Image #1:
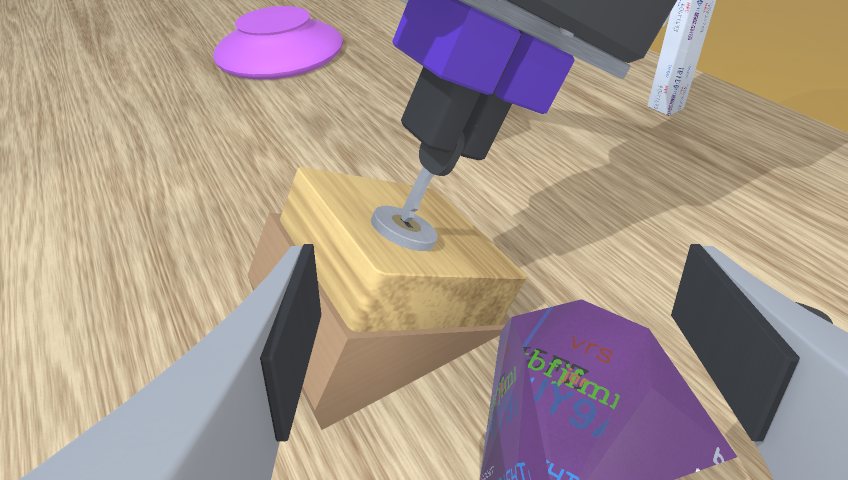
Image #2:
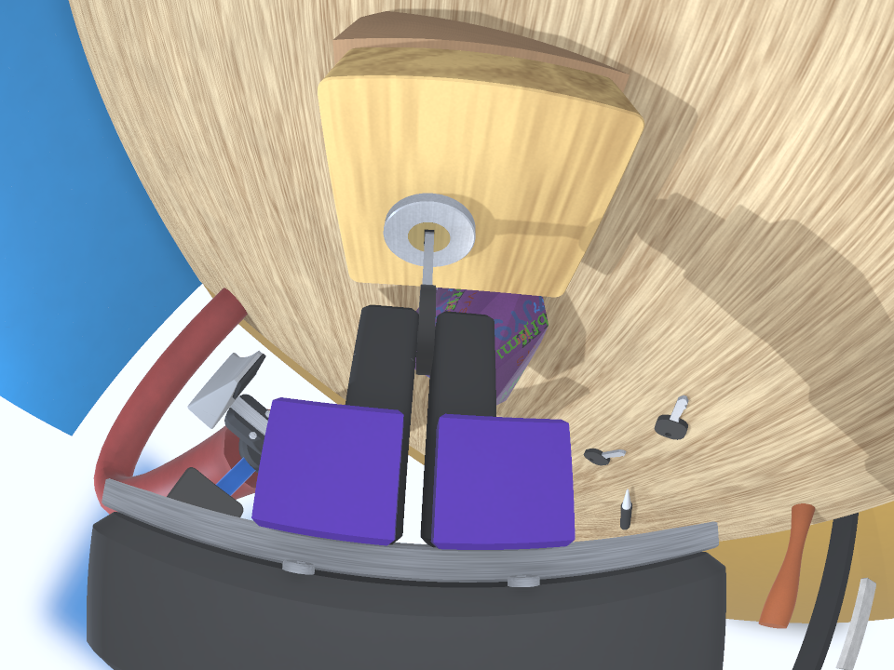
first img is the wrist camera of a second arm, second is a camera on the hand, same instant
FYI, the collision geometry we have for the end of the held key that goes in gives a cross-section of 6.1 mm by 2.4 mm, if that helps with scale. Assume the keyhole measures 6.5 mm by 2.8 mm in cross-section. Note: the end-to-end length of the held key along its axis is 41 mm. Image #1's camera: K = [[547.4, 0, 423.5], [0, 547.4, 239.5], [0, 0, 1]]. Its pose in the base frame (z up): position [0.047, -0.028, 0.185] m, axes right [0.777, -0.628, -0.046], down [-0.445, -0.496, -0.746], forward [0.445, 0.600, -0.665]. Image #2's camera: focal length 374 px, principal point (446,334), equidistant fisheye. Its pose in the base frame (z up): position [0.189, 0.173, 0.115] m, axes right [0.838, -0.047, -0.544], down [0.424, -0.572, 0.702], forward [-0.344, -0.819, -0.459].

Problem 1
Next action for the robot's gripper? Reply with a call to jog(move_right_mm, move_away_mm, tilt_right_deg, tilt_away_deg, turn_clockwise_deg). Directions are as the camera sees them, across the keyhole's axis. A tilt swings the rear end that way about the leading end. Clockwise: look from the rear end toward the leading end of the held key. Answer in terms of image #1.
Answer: jog(1.0, -1.2, -1, -2, -2)
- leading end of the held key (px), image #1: (404,220)
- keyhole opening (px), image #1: (406,223)
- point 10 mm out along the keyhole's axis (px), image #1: (417,200)
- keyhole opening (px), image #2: (429,237)
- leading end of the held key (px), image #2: (429,234)
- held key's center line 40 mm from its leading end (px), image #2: (424,363)
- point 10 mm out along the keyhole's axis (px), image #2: (426,263)
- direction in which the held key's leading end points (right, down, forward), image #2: [0.00, -0.86, 0.51]
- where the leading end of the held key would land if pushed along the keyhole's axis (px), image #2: (429,233)
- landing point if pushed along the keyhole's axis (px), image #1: (404,220)

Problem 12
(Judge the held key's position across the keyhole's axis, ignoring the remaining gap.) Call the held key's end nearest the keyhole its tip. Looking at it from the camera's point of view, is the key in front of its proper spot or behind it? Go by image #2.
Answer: front
